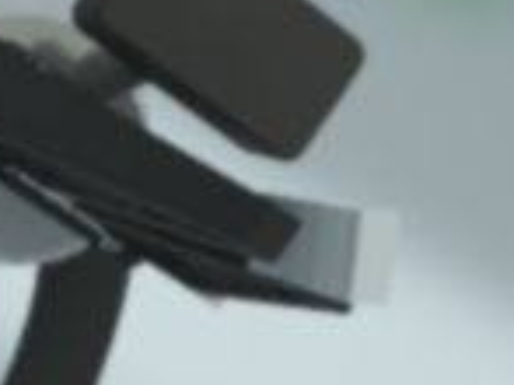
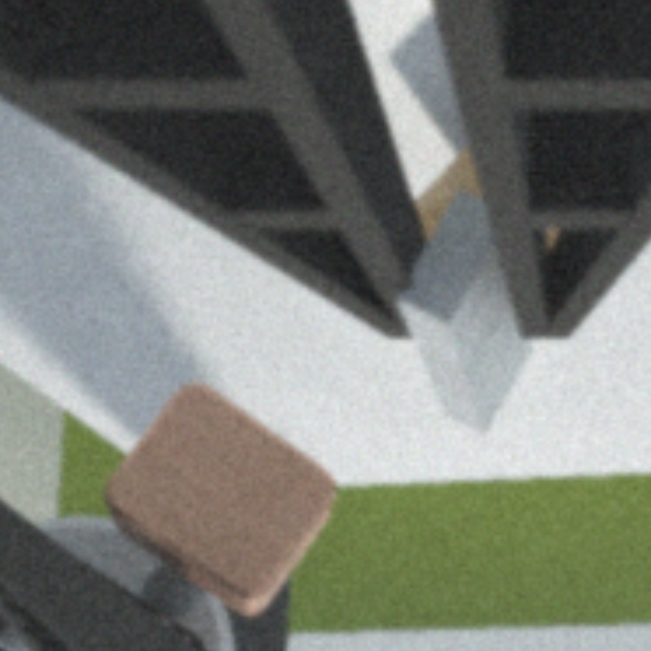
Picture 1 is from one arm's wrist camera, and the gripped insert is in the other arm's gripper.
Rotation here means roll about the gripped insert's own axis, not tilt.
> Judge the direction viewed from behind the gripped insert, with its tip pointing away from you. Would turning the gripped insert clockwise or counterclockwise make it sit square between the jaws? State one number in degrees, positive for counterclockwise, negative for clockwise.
28
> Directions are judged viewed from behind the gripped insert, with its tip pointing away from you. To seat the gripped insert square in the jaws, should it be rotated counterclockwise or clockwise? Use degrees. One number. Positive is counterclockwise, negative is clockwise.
28
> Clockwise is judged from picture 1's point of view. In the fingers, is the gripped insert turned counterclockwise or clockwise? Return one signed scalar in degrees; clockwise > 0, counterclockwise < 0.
-28
